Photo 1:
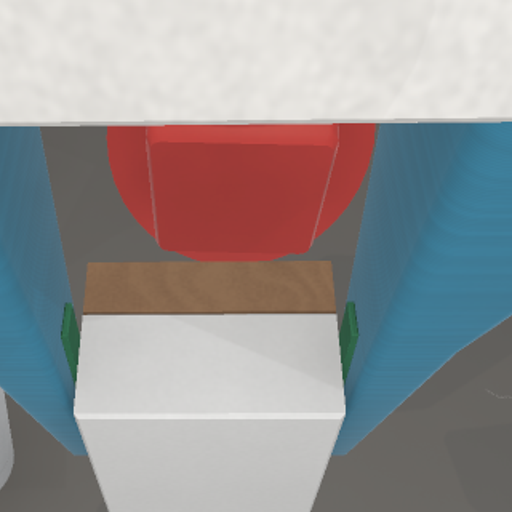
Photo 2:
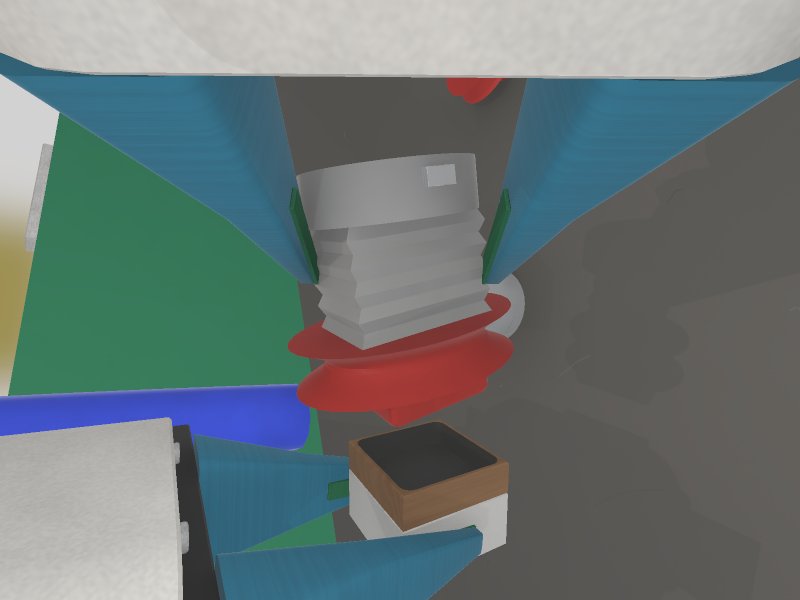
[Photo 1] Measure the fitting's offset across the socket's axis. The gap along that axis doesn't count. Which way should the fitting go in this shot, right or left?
It should go left.

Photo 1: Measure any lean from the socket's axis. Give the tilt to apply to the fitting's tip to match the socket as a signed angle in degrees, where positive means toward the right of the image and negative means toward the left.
+2°

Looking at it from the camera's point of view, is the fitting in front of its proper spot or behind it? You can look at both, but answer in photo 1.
front

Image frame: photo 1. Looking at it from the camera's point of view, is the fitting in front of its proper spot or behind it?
front

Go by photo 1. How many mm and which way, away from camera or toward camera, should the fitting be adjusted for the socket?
6 mm away from the camera.

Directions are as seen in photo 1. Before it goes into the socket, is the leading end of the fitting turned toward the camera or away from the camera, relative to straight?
away

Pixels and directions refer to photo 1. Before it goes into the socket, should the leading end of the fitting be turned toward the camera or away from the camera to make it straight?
toward

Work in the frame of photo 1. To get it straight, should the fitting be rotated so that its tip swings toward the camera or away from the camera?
Toward the camera
